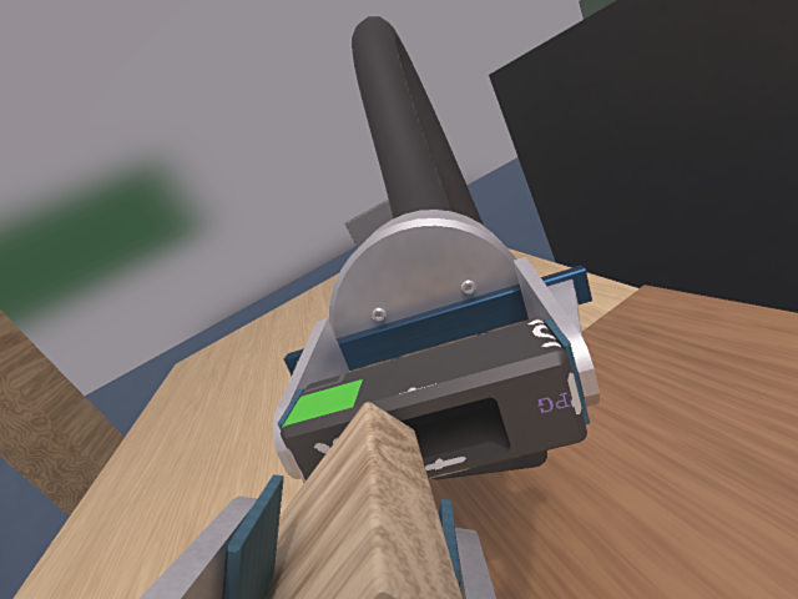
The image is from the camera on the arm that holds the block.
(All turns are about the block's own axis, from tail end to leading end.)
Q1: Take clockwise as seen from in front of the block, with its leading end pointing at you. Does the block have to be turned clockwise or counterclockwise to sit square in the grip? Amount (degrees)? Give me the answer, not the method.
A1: 29.0° clockwise
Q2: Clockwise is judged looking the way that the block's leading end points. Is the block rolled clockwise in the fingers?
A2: yes
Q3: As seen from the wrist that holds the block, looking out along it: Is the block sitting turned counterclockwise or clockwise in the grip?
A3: clockwise
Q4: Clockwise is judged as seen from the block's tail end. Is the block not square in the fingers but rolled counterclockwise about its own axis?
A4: no
